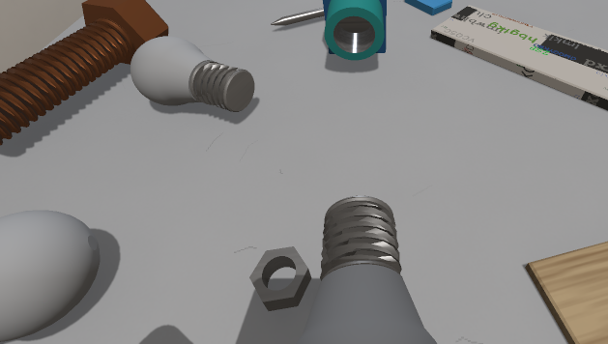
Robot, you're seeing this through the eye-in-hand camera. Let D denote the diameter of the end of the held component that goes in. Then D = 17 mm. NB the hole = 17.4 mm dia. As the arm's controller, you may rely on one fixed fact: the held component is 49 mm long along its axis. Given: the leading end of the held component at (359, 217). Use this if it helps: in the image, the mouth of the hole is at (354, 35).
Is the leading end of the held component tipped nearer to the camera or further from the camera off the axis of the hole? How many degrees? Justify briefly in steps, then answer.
If it were straight, the held component would be seen about 60° from end-on
It's seen about 52° from end-on
Its rear end leans 60 - 52 = 8° nearer to the camera, so its leading end points further from the camera
So: further, 8 degrees

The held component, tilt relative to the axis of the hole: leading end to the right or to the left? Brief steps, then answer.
Leading end at (359, 217)
20 mm back along its center line: (362, 303)
If it were straight, that would be at (357, 309)
The difference has a component of 4.3 px to the right
At about 5.16 px/mm, that's 4.3 / 5.16 = 0.8 mm
Its rear end leans asin(0.8 / 20) = 2° that way, so its leading end points to the left
So: left

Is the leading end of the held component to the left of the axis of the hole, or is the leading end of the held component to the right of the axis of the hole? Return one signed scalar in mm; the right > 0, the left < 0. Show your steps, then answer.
Leading end at (359, 217), hole at (354, 35)
Gap along the axis ≈ 83.9 mm
Pushed straight in, it lands at (362, 35)
Its miss has a component of 7.8 px to the right
Scale that way ≈ 2.4 px/mm
Offset = 7.8 / 2.4 = 3.2 mm
So: 3.2

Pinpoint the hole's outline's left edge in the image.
(333, 34)

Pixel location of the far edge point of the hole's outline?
(353, 53)

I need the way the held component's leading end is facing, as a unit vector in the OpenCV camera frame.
[-0.05, -0.58, 0.81]
